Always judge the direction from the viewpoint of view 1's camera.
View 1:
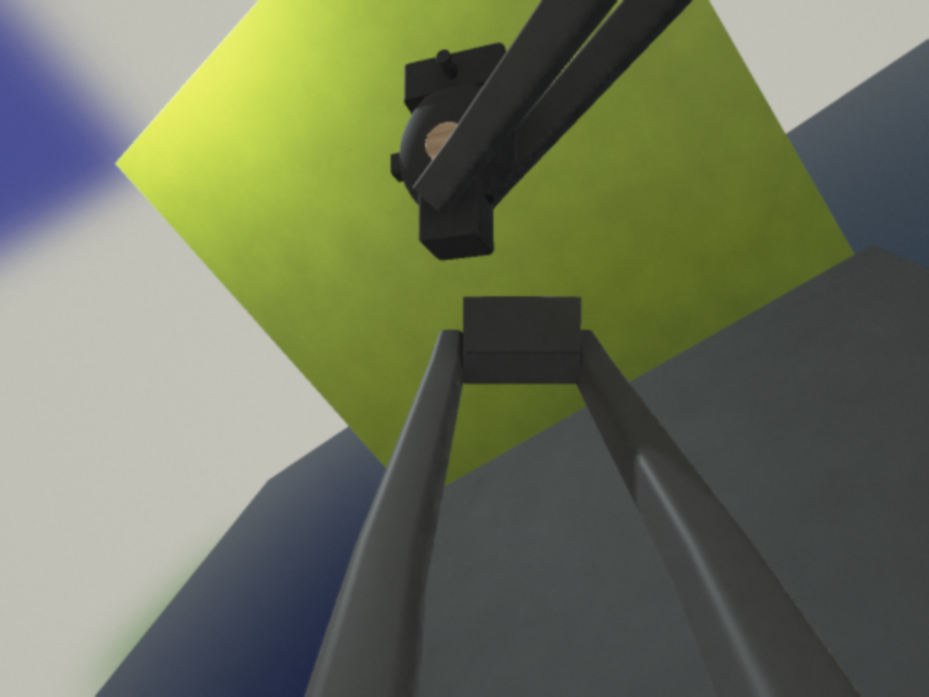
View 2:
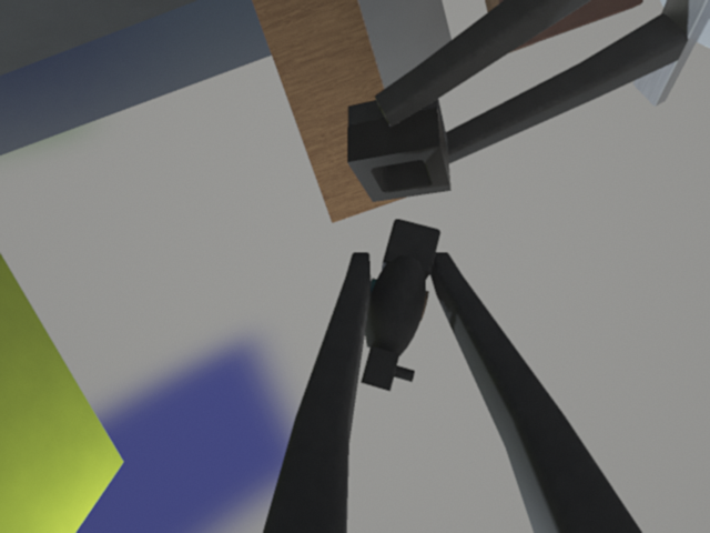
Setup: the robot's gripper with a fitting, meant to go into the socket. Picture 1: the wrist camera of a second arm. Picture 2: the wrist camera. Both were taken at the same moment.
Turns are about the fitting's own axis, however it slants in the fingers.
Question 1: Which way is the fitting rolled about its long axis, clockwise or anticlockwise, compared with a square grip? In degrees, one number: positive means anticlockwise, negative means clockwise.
-1
